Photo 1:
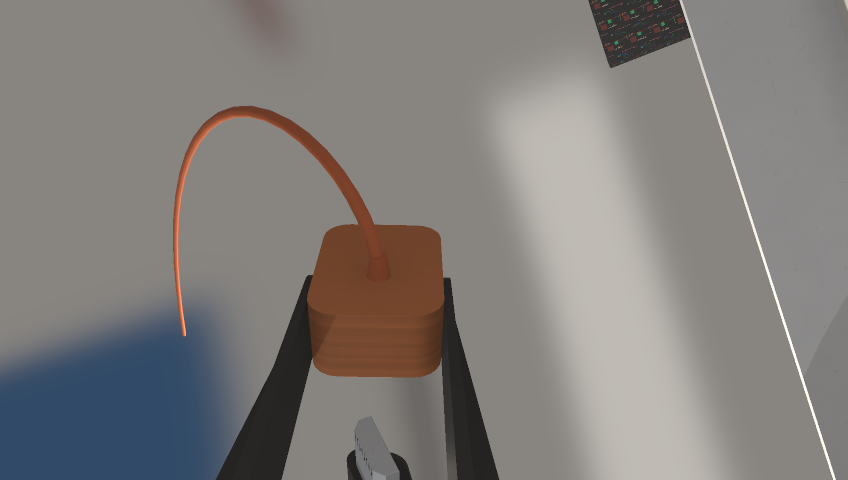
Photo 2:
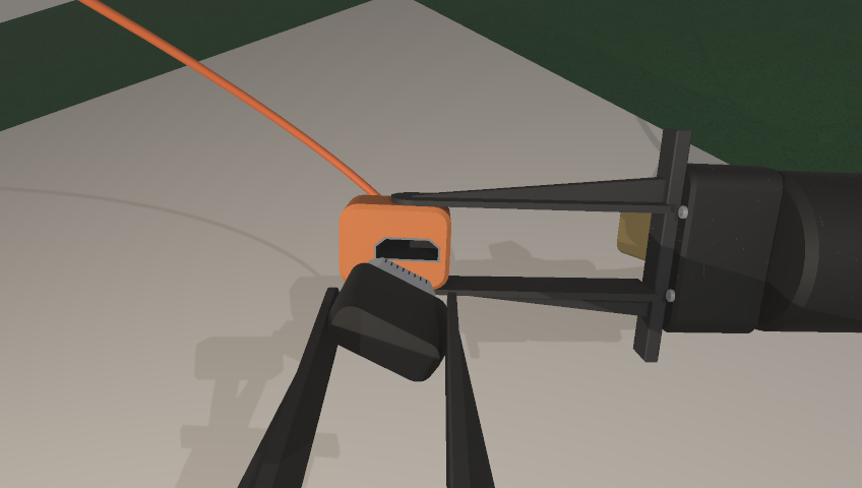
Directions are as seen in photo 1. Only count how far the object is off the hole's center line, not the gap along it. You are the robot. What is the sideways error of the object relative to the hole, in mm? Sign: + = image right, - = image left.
-2.4 mm
